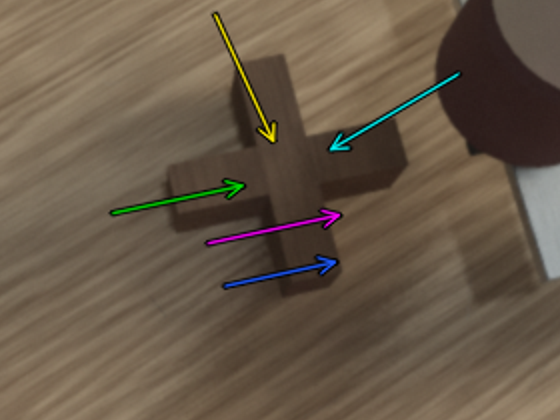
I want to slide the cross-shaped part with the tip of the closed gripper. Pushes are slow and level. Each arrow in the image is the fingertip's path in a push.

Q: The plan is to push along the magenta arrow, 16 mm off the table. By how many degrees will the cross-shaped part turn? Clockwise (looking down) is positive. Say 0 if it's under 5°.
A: -32
